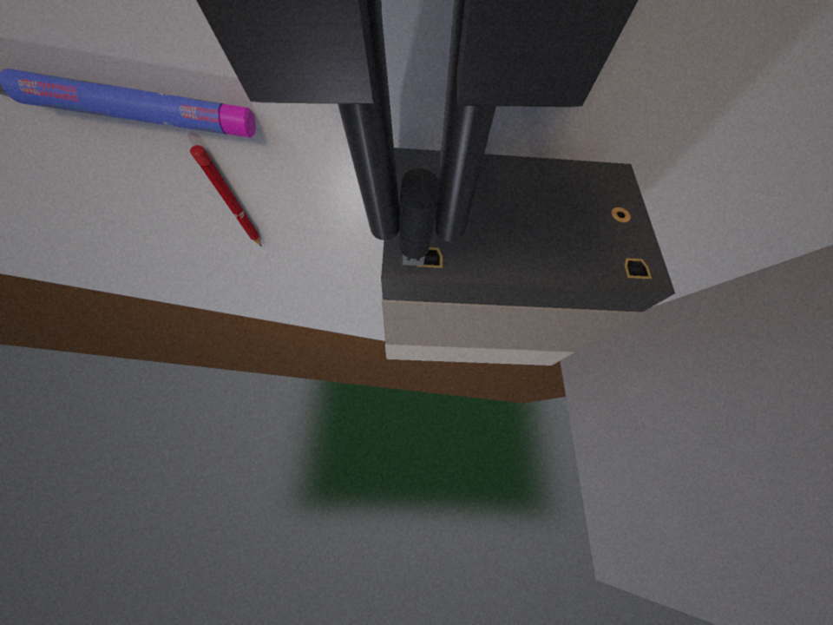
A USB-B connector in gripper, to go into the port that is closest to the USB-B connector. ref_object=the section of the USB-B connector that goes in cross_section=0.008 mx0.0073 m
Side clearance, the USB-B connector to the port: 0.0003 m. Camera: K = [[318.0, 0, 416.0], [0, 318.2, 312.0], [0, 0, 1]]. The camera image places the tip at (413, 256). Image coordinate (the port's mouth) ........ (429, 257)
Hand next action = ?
Tilt the USB-B connector's tail end 10° away from the camera, pivoting on its tip. Shift the USB-B connector 6.8 mm right and 6.7 mm away from the camera. Then push it straight in.
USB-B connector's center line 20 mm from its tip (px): (415, 231)
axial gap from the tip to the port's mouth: 8.8 mm
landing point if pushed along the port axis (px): (412, 268)
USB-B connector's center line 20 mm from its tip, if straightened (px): (416, 222)
